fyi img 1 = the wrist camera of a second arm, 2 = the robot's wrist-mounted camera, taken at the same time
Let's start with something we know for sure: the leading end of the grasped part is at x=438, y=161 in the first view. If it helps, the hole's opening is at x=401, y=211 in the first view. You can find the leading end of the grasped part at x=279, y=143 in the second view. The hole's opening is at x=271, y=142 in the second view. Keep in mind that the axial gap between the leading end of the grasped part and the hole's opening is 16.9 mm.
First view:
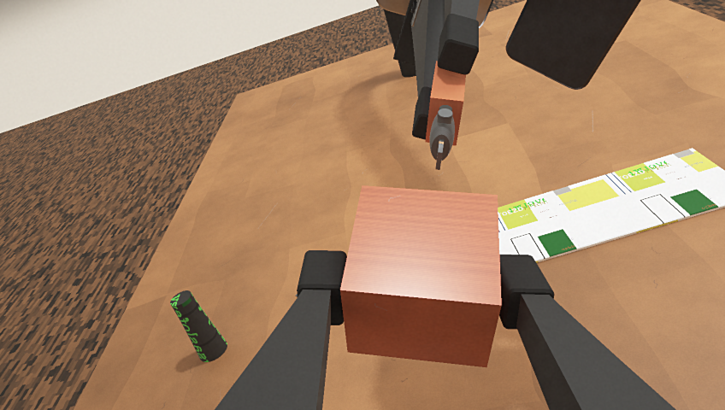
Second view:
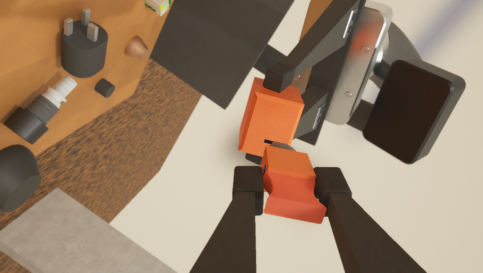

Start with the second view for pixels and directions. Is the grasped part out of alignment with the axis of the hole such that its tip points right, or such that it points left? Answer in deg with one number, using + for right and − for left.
-1
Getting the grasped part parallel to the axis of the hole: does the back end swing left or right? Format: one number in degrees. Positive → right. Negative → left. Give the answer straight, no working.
-1
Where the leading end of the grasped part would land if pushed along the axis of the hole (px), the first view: x=435, y=213
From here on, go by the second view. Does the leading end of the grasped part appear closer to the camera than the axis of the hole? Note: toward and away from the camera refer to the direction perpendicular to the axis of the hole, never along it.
Yes
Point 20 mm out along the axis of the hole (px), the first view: x=409, y=152
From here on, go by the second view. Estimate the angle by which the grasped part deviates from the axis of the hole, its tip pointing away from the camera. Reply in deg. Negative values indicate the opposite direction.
+2
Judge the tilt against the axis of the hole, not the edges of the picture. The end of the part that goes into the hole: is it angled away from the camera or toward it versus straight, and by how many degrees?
Away from the camera, 2°
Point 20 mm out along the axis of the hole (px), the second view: x=273, y=163
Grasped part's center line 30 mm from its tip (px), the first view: x=447, y=89
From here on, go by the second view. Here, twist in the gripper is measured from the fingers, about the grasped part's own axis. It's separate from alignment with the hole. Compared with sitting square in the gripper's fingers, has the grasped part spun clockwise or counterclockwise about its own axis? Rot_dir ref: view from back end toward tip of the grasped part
Clockwise
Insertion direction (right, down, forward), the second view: [0.03, -0.37, 0.93]
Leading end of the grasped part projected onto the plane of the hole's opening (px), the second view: x=277, y=127
